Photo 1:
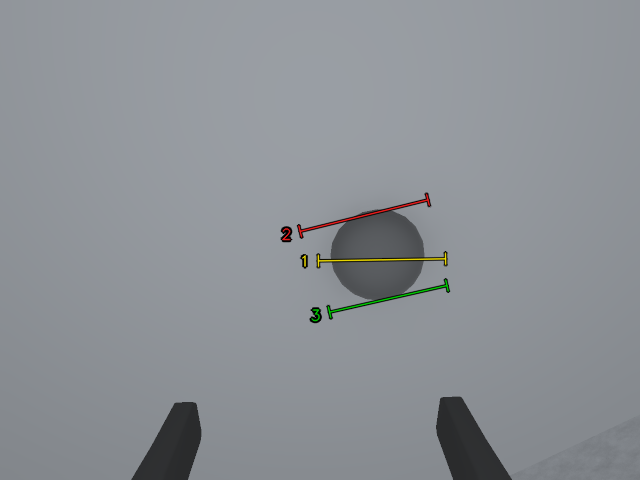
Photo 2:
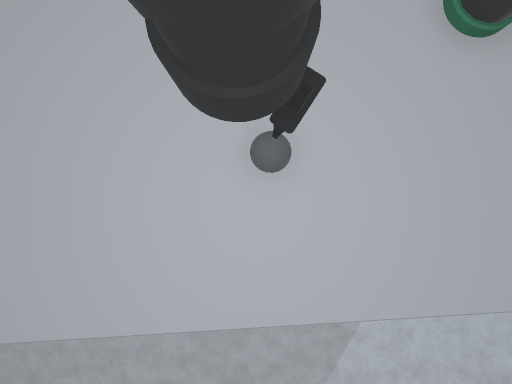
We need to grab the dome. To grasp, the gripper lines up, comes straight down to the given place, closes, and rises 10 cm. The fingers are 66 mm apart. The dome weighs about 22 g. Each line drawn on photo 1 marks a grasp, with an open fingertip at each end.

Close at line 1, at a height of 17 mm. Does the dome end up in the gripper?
No.
